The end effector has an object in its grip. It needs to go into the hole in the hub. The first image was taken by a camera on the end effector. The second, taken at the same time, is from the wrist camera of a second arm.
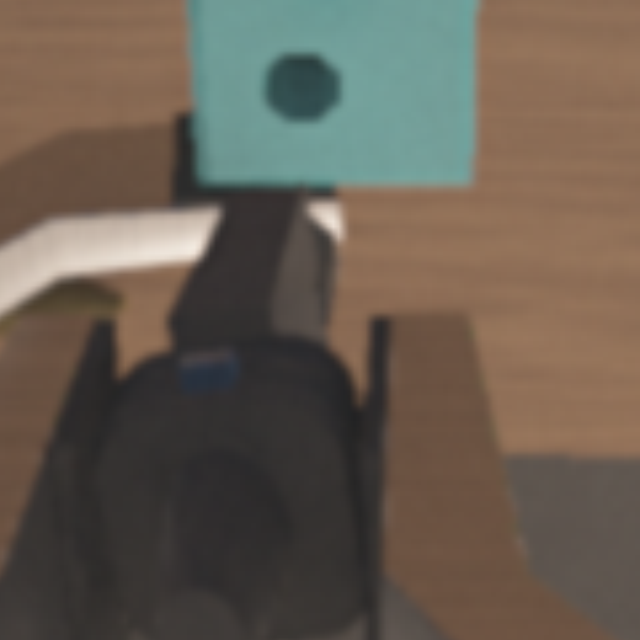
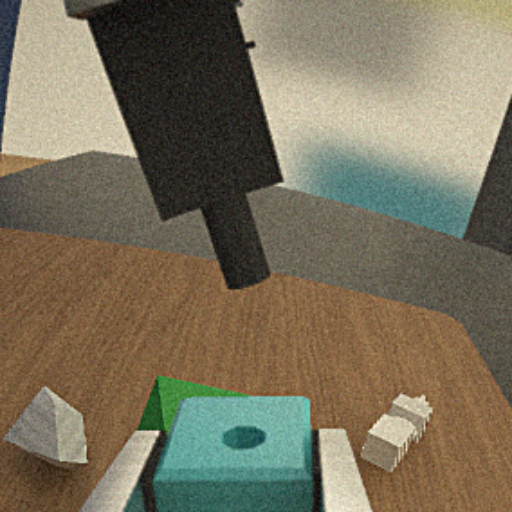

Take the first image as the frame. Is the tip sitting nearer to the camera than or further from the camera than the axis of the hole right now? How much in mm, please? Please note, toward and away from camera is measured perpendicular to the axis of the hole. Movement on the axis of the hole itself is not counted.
1.8 mm further
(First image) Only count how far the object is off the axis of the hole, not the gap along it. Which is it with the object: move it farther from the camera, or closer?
Move it closer to the camera, 1.8 mm.
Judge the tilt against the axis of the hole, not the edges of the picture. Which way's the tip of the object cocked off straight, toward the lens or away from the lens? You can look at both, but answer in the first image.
Away
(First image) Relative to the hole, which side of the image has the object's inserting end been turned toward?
Right
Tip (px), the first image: (297, 251)
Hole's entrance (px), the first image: (301, 87)
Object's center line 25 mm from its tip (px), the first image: (274, 347)
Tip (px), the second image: (249, 281)
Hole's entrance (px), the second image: (243, 437)
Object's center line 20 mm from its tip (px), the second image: (209, 159)
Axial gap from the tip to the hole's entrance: 27.6 mm
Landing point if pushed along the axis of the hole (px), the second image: (255, 433)
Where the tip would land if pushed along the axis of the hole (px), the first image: (314, 105)
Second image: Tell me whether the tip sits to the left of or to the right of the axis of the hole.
Right
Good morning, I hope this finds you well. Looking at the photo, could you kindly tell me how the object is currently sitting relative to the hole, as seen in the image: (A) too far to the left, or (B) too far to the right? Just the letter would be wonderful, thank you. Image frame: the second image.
B
